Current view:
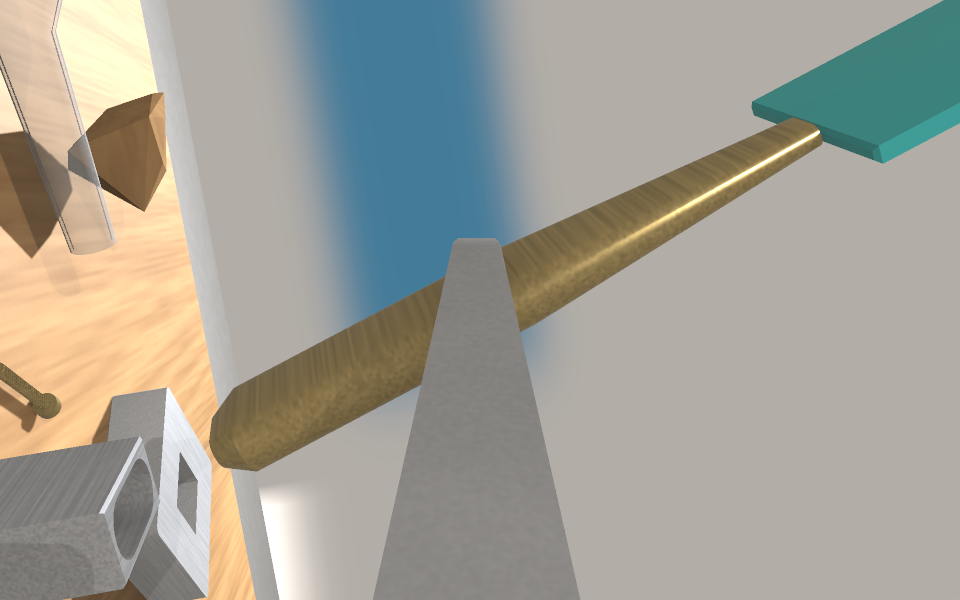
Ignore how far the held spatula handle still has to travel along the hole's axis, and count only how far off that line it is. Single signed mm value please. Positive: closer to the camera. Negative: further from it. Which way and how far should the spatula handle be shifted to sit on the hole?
-4.7
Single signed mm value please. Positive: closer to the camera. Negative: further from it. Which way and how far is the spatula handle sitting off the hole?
4.7
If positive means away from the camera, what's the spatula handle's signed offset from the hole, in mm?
-4.7 mm
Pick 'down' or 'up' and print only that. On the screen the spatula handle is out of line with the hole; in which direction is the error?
up
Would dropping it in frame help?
Yes
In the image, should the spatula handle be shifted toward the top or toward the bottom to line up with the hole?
Toward the bottom
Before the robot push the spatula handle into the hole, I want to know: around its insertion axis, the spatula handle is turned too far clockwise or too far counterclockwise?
Too far counterclockwise
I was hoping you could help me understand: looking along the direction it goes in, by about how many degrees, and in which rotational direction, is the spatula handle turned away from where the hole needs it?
6° counterclockwise
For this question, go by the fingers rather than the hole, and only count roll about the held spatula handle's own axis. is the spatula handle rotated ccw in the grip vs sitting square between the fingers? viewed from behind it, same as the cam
no
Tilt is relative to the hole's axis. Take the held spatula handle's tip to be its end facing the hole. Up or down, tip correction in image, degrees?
Up 18°
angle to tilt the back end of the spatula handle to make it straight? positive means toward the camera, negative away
-6°
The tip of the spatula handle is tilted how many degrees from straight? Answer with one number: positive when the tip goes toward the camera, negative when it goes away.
-6°
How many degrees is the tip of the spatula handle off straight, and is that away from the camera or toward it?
6°, away from the camera
